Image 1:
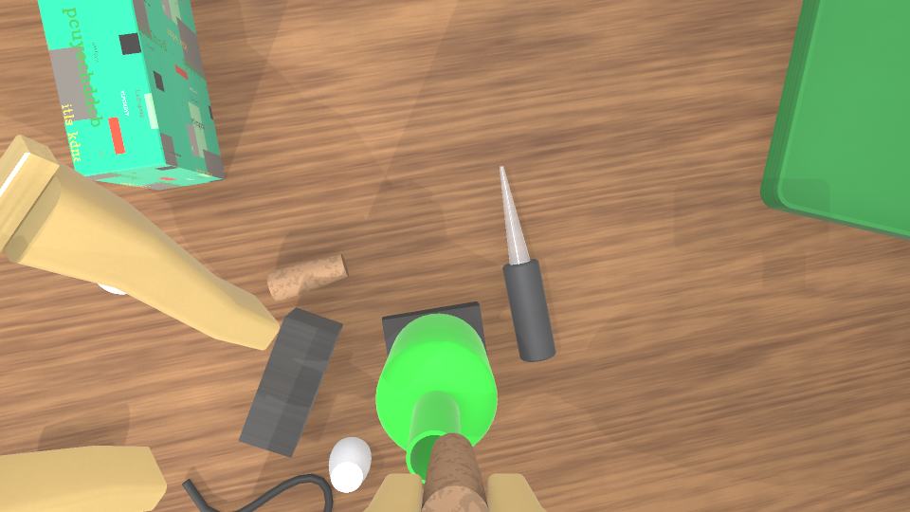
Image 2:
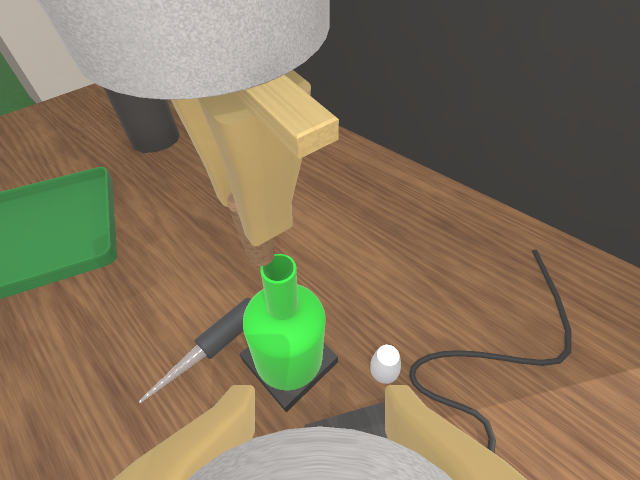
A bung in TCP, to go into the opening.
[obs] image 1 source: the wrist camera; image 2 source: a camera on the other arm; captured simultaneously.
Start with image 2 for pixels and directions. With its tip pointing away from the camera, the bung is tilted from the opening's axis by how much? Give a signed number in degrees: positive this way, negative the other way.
1
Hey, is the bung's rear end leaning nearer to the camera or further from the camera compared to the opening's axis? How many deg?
1 degree nearer
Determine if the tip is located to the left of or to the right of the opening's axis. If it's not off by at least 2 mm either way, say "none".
Left
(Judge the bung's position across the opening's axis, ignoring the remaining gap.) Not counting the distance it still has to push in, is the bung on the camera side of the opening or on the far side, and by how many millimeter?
On the far side, 3.0 mm.
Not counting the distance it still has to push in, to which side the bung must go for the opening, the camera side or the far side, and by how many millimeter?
To the camera side, 3.0 mm.
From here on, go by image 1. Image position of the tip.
(452, 453)
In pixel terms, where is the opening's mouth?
(434, 458)
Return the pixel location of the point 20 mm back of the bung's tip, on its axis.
(453, 482)
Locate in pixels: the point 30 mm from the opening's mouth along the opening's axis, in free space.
(432, 508)
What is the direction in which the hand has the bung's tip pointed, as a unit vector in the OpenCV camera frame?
[-0.02, -0.02, 1.00]
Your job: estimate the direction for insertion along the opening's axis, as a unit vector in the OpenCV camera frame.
[-0.02, -0.07, 1.00]
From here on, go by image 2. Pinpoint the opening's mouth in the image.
(278, 267)
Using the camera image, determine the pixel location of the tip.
(261, 255)
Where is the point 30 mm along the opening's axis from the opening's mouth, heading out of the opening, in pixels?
(273, 230)
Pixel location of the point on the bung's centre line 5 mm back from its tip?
(260, 249)
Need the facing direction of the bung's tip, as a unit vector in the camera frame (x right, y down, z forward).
[0.01, 0.60, 0.80]
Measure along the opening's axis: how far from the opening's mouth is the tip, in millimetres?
8.8 mm
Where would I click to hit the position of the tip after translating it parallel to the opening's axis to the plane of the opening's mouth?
(263, 265)
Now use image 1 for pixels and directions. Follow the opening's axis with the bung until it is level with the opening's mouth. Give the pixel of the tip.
(452, 441)
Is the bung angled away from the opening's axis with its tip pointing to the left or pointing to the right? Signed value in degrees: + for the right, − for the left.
0
